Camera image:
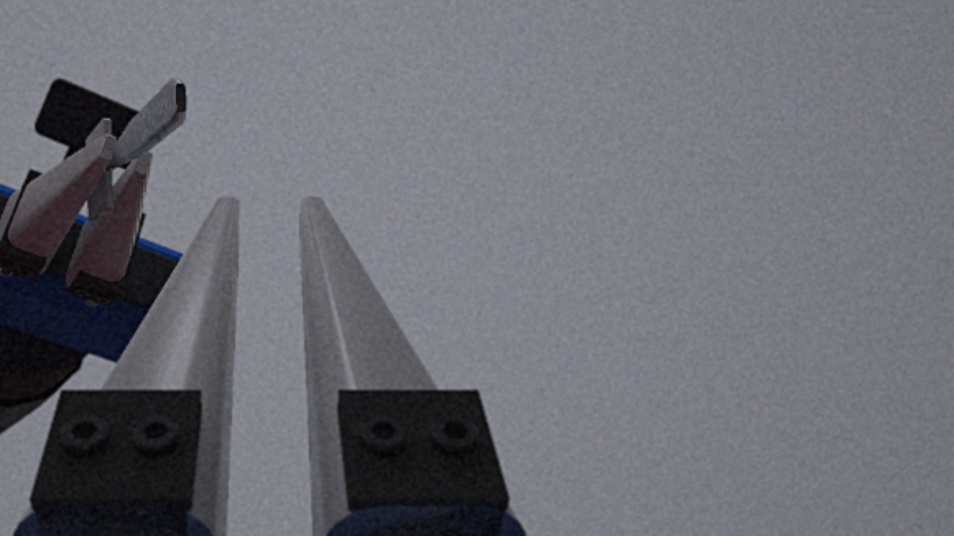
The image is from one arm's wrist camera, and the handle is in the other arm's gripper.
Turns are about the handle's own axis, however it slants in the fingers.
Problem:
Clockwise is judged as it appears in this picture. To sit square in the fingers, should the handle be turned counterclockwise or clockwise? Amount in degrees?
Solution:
23° clockwise
